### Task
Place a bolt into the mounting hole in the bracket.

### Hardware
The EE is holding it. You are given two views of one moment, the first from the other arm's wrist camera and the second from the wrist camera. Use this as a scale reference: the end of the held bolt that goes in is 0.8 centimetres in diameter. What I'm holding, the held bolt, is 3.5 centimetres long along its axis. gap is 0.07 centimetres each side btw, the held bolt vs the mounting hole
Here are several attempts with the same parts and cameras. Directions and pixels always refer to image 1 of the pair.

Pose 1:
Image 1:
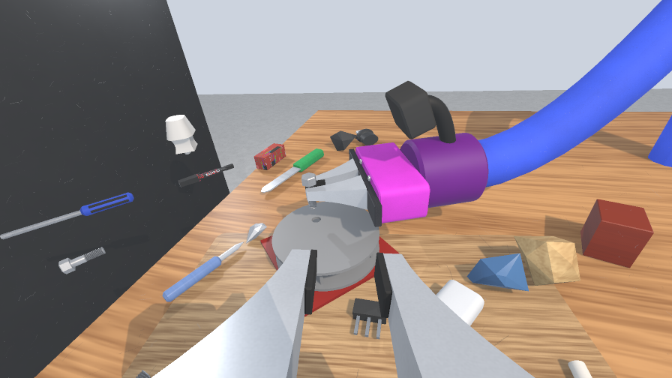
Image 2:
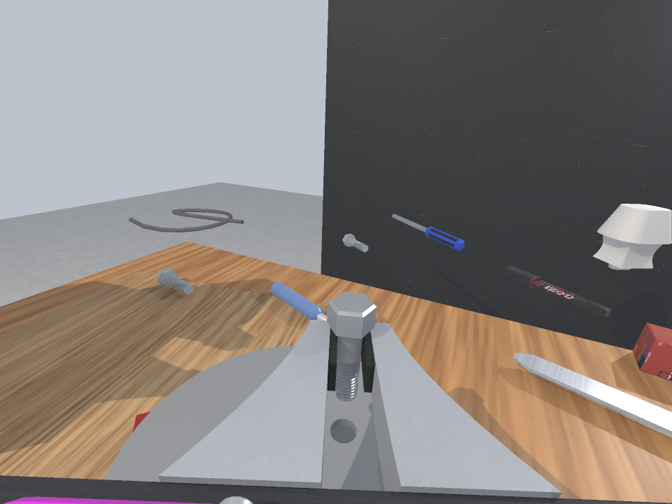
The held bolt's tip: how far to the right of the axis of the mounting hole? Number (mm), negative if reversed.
-1.5
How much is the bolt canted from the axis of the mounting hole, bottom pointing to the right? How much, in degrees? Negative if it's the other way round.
0
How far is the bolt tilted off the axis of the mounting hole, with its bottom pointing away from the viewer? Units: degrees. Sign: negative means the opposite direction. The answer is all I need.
0
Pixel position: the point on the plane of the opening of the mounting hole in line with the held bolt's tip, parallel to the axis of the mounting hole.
(314, 219)
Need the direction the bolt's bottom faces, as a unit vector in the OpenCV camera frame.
[0.08, 0.85, 0.53]
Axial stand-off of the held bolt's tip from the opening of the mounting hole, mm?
16.1 mm

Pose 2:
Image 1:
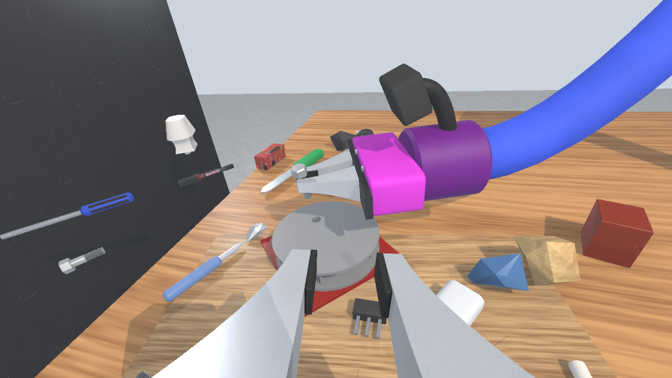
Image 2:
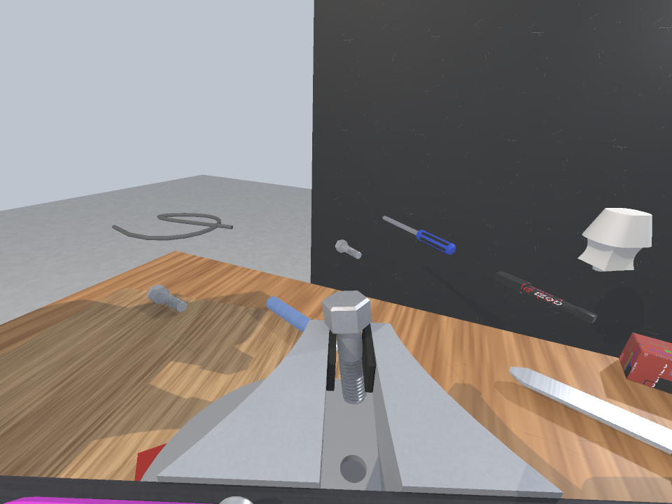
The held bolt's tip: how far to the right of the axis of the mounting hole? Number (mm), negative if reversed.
-4.7
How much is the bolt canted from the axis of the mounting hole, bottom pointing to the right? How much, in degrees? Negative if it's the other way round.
8
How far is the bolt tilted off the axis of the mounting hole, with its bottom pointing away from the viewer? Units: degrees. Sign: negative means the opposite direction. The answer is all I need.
8
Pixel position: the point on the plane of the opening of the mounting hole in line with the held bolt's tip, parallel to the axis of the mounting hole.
(311, 220)
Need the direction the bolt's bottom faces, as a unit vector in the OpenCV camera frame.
[0.18, 0.74, 0.64]
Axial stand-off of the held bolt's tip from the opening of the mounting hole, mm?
29.5 mm

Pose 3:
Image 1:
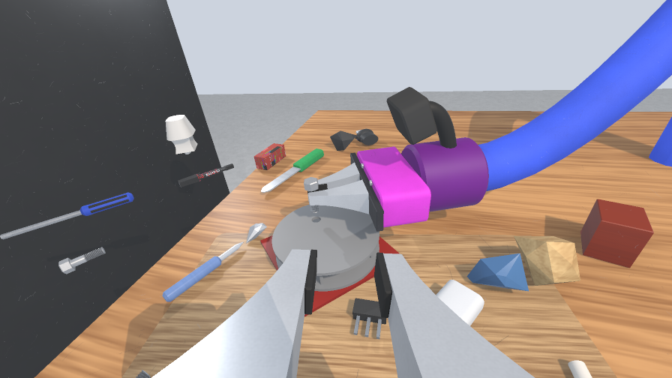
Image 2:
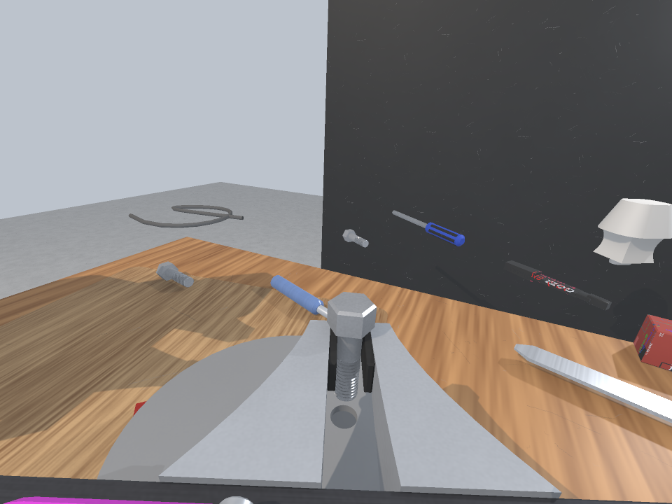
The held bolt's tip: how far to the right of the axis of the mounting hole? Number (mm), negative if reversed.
0.0
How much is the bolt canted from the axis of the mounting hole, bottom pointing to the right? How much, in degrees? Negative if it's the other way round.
0
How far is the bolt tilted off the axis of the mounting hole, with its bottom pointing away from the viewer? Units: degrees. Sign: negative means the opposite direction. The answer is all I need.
0
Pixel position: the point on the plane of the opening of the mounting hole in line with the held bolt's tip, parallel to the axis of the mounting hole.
(316, 219)
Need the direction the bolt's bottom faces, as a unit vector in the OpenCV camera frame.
[0.08, 0.85, 0.53]
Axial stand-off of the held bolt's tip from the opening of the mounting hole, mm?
11.1 mm

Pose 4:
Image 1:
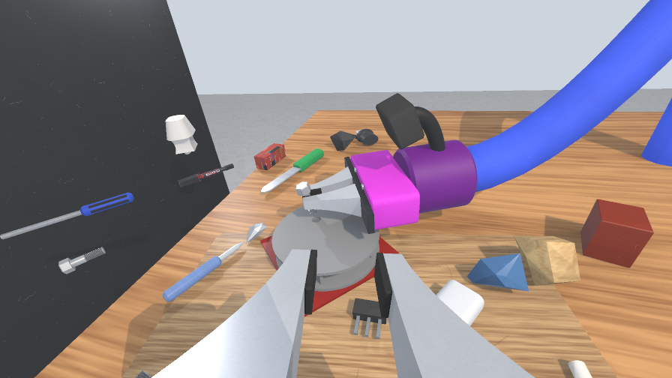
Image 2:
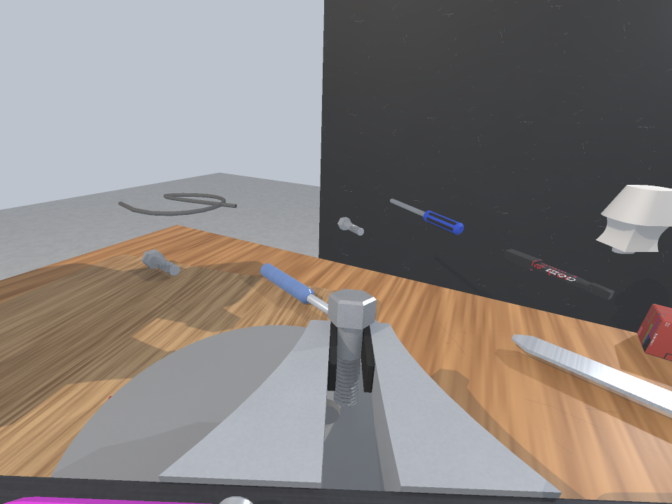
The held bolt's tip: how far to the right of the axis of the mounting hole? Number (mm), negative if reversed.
-1.2
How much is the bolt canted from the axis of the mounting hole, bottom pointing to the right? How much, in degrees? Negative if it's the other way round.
13
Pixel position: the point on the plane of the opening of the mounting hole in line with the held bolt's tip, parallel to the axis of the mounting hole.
(314, 216)
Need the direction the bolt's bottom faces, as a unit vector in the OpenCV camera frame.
[0.30, 0.80, 0.52]
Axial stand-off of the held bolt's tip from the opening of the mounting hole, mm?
4.2 mm

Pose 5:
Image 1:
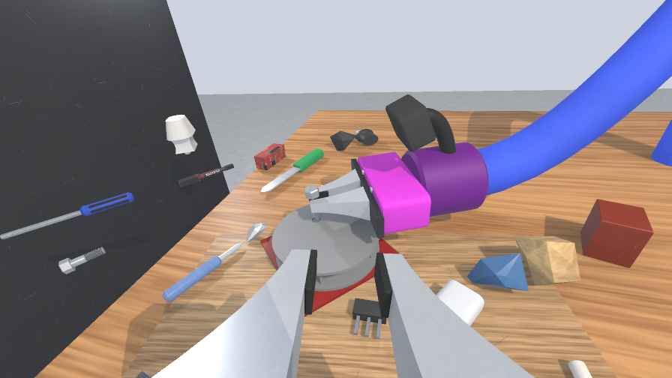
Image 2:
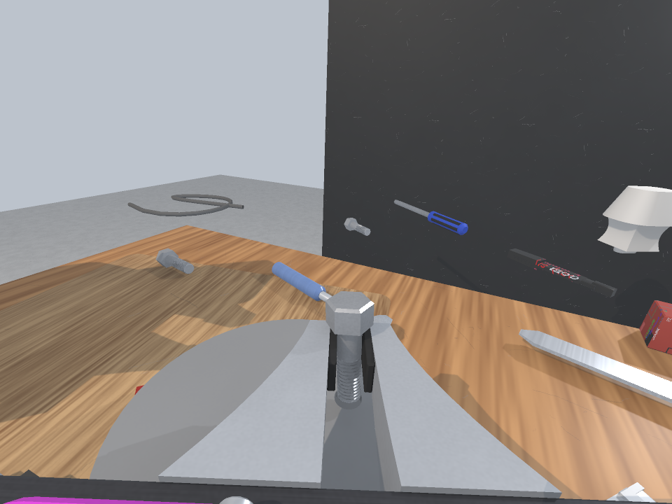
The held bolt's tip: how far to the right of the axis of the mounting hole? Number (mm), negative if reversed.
2.0
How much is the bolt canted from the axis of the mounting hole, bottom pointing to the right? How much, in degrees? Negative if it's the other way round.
4
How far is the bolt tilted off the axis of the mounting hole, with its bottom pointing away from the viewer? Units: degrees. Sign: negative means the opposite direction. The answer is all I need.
3
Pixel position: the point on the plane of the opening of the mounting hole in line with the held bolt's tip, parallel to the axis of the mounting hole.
(318, 219)
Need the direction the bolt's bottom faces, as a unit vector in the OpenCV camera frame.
[0.14, 0.81, 0.58]
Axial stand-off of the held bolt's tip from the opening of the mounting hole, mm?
3.6 mm

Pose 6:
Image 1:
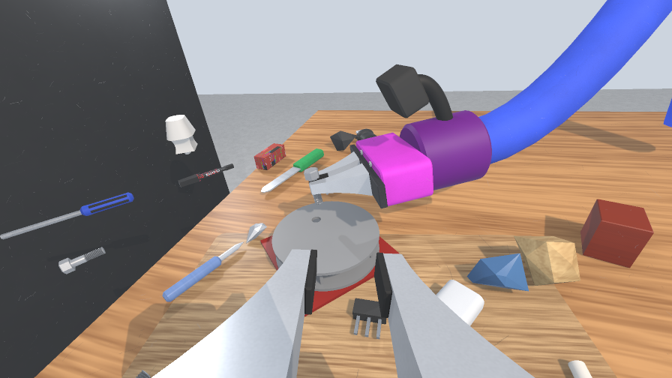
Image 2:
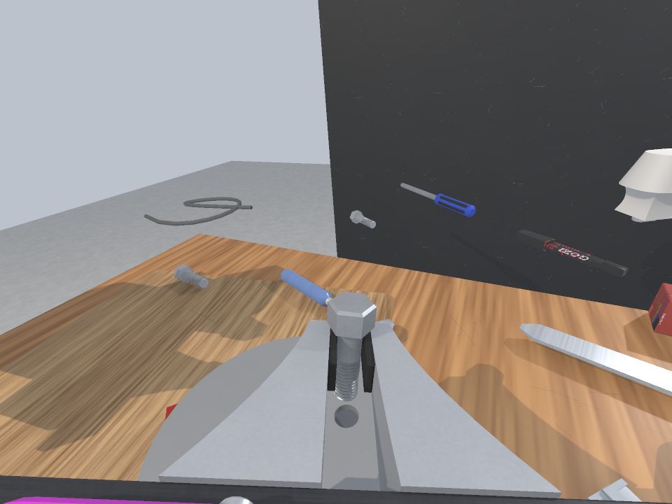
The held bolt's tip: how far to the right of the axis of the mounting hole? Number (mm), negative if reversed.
4.9
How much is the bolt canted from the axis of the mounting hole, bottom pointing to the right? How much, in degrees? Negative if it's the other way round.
6
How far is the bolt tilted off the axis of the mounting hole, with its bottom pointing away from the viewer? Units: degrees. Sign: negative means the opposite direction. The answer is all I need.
-6
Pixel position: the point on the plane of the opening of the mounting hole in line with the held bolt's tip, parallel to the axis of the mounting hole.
(321, 218)
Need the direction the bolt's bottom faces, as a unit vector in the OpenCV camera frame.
[0.20, 0.88, 0.44]
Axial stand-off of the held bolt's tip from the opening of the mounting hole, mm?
19.8 mm
